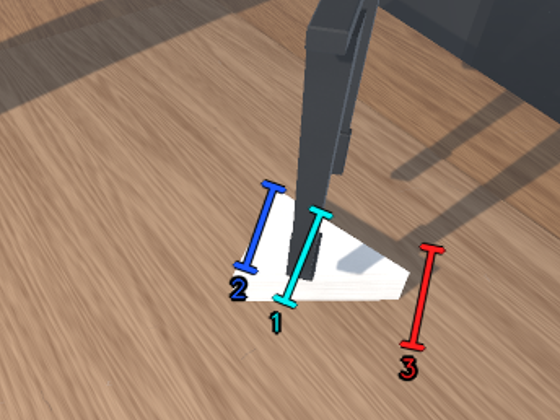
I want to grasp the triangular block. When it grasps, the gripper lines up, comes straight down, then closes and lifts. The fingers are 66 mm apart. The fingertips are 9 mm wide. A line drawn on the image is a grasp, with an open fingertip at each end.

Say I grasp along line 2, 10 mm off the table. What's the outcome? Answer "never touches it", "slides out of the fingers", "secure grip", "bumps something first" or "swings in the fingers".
bumps something first
